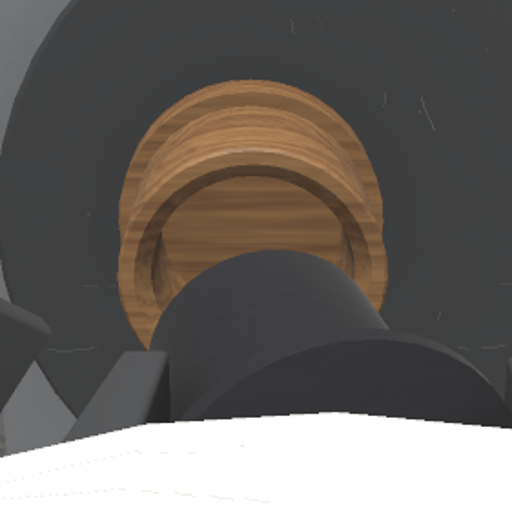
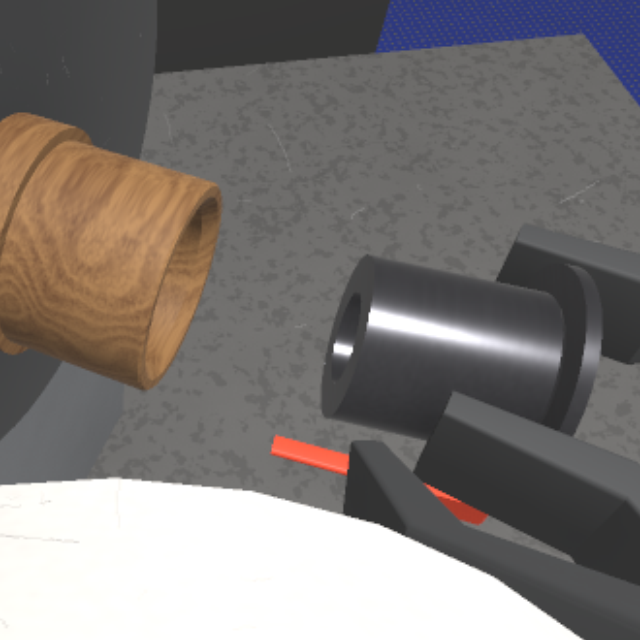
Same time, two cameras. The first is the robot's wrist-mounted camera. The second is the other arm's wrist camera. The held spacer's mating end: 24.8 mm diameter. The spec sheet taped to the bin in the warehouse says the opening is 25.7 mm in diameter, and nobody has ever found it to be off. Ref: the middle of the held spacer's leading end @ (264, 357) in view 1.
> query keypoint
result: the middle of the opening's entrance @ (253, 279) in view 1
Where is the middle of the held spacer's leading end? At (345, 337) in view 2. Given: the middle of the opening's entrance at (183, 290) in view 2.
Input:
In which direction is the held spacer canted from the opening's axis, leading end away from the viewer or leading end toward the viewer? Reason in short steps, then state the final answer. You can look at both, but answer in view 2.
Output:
If it were straight, the held spacer would be seen about 89° from end-on
It's seen about 101° from end-on
Its rear end leans 101 - 89 = 12° away from the viewer, so its leading end points toward the viewer
Answer: toward
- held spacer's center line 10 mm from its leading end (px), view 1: (288, 405)
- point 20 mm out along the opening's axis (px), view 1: (255, 342)
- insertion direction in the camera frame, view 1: [-0.05, -0.37, 0.93]
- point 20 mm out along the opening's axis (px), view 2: (306, 332)
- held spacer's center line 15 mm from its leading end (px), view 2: (446, 359)
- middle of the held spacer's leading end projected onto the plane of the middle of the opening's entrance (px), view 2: (185, 283)
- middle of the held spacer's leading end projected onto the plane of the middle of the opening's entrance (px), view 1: (260, 274)
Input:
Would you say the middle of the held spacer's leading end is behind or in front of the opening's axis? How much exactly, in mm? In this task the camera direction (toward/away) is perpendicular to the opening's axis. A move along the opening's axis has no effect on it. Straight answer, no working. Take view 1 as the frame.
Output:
0.6 mm in front
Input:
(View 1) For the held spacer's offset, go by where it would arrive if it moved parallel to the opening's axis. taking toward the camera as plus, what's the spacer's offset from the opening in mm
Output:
+0.6 mm
